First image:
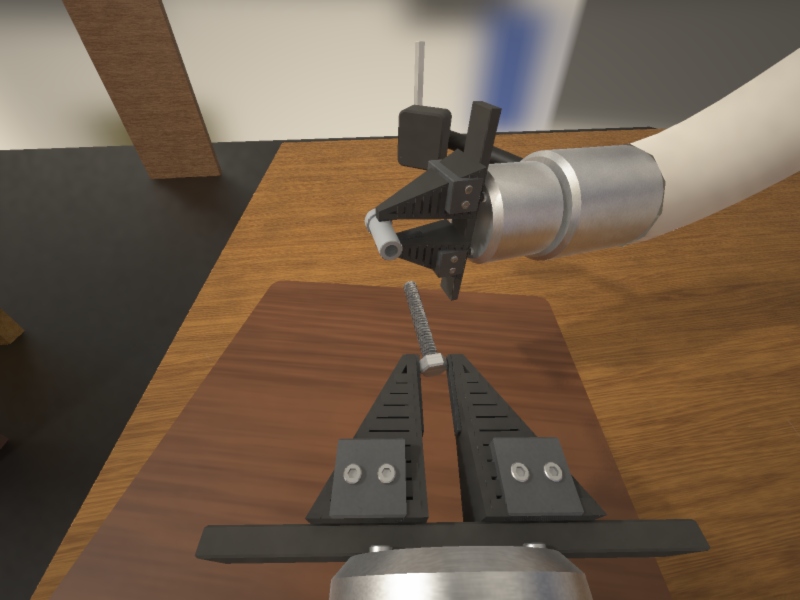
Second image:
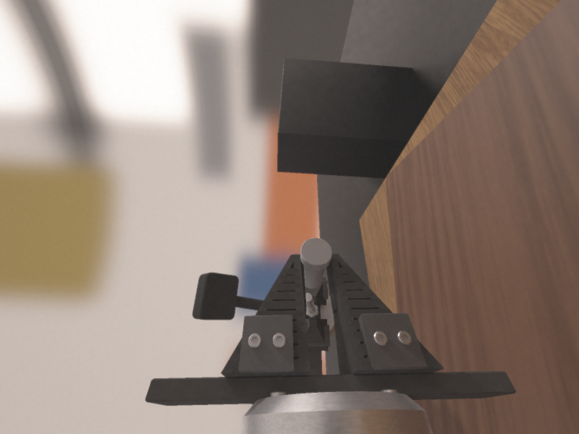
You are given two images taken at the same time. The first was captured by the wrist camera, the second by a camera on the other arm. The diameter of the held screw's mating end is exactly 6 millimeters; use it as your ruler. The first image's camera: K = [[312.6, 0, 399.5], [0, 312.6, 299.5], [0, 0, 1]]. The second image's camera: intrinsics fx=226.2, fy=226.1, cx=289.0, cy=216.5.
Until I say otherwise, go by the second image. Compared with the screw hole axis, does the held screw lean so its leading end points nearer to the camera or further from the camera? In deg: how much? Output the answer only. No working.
5 deg nearer
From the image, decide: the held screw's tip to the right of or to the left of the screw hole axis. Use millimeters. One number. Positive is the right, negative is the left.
0.3
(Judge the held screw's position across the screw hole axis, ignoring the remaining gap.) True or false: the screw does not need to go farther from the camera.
False
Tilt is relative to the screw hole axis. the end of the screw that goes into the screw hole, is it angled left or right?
left
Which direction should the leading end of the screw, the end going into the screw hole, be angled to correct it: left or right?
right
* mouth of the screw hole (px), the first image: (391, 250)
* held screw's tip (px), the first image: (409, 285)
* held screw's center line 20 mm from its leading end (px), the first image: (420, 322)
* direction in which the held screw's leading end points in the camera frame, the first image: [-0.20, -0.77, 0.61]
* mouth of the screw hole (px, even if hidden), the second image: (311, 278)
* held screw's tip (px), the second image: (308, 297)
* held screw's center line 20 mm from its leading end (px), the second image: (310, 304)
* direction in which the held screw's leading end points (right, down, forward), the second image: [-0.15, -0.56, -0.81]
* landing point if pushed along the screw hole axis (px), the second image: (311, 281)
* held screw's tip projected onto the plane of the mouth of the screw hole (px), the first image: (393, 250)
